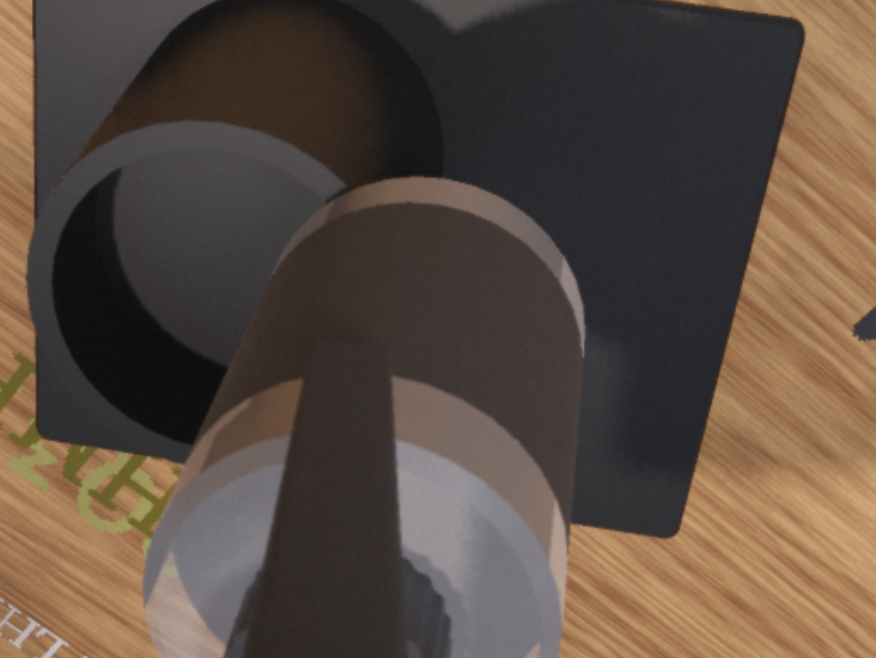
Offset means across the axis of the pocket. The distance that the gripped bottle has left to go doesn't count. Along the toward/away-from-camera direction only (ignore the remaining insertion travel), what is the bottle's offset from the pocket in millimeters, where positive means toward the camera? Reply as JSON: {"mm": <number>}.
{"mm": 9.9}
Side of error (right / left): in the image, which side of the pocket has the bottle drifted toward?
Right
